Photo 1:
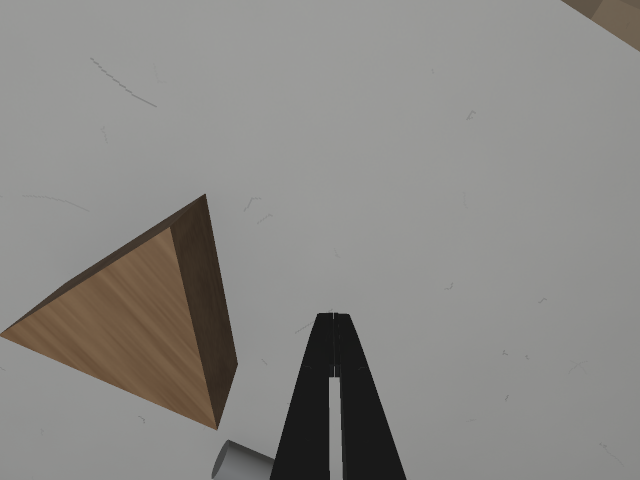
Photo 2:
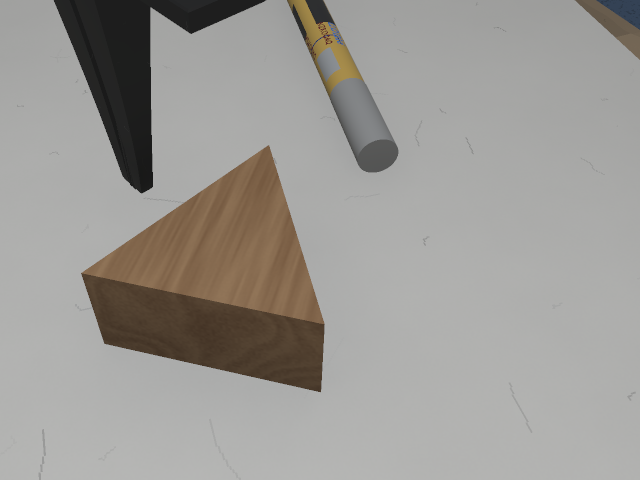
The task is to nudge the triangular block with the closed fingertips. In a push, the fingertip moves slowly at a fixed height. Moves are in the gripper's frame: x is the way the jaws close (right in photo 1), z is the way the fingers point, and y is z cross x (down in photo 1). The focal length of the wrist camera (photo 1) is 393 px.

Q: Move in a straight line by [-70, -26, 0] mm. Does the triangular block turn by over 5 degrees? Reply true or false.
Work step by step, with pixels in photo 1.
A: The push goes from [333, 317] to [135, 249].
In photo 1, it goes mostly left.
The center of mass is at [152, 309]. Projected to the push's height, it's at [163, 294].
The push's line passes above the center of mass.
Pushing left, above the center of mass, turns it counterclockwise.
Answer: true

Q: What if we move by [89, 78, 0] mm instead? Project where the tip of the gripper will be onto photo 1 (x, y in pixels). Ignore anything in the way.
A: [526, 470]

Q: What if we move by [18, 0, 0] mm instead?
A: [380, 318]
